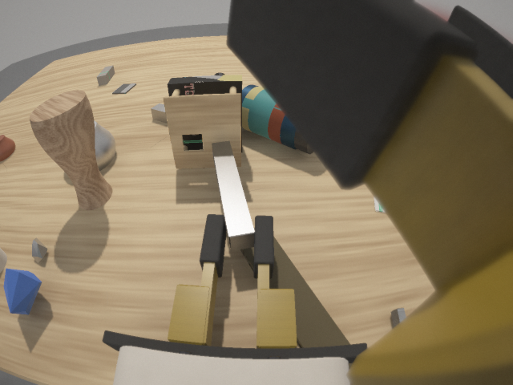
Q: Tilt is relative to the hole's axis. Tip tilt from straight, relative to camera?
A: 2° away from the camera.
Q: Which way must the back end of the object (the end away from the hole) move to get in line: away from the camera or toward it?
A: Away from the camera
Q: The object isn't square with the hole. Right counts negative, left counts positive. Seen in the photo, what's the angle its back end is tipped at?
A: -9°
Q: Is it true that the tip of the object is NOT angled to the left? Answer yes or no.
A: no
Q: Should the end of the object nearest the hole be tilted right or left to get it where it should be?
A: right
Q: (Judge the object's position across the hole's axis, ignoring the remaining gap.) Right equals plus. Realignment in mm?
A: -22 mm
